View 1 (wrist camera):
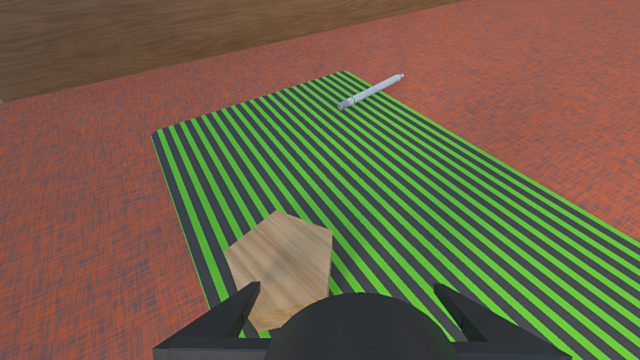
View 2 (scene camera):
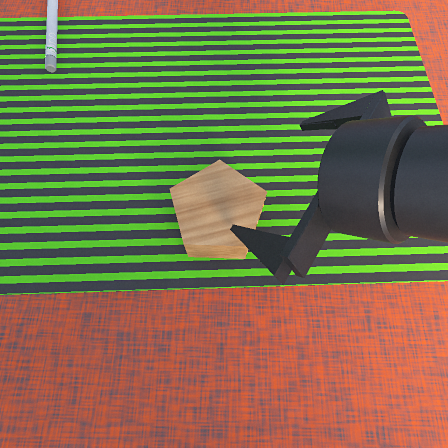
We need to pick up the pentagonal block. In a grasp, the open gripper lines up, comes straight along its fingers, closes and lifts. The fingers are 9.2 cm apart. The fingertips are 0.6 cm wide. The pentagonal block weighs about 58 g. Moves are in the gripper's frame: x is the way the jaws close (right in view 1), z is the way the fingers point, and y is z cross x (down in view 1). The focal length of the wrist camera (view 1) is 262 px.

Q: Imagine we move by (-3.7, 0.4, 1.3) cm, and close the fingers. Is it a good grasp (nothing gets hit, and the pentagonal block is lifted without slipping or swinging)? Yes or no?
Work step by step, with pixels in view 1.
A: Open fingertips: (204, 279) and (360, 281)
Their height above the table: 2.5 cm
Way in: clear.
The fingers overlap it by 1.4 cm from their tips.
Width at the pads: 5.5 cm
Once gripped, the pads press on it about 20° from head-on.
Weight: about 58 g
Center of mass: (284, 268)
The pads can hold that.
Answer: Yes
